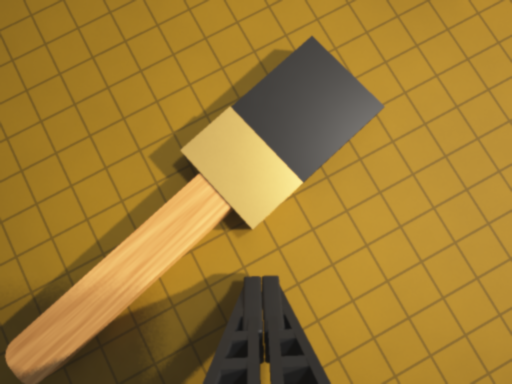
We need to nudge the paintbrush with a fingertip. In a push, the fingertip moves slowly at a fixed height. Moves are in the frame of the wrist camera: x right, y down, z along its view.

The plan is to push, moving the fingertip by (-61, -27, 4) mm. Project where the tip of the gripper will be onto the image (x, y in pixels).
(108, 220)

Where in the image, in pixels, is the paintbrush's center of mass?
(220, 189)

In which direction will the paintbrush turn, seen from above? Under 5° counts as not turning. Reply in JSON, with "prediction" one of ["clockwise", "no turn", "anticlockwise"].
{"prediction": "clockwise"}
